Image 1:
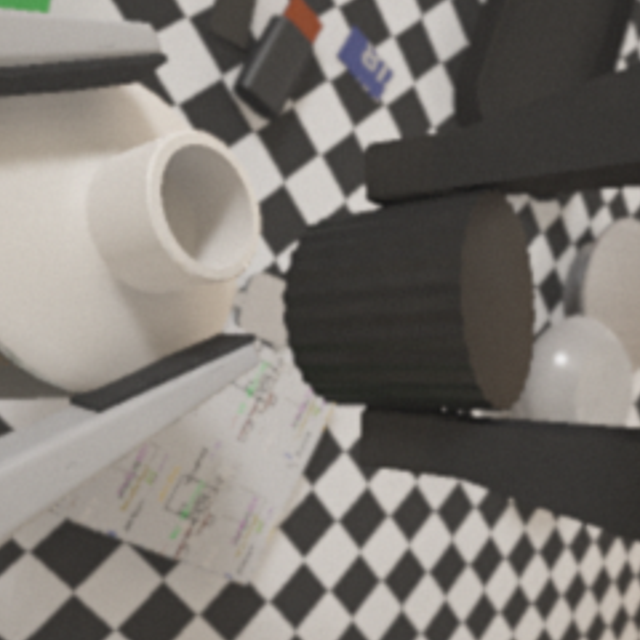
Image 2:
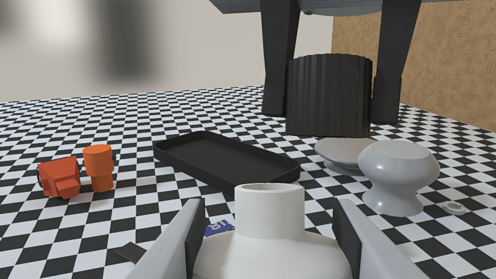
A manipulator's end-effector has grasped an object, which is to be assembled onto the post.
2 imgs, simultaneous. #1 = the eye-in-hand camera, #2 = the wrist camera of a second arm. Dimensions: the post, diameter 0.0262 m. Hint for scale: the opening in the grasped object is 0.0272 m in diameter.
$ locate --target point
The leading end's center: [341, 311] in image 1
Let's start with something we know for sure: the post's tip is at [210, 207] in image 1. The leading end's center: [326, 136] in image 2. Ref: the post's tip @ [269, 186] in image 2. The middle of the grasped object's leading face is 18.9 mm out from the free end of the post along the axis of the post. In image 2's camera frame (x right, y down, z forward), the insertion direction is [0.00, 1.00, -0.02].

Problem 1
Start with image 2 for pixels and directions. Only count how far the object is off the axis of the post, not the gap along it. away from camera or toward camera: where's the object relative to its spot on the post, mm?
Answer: away from camera, 5.3 mm
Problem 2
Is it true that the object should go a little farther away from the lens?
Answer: No
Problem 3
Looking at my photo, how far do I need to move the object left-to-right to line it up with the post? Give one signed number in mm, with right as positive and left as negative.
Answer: -21.7 mm
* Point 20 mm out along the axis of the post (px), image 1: [301, 181]
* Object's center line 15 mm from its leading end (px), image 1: [421, 306]
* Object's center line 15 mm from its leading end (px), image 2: [327, 97]
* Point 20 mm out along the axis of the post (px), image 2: [269, 133]
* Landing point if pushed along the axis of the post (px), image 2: [326, 185]
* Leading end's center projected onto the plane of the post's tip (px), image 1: [257, 321]
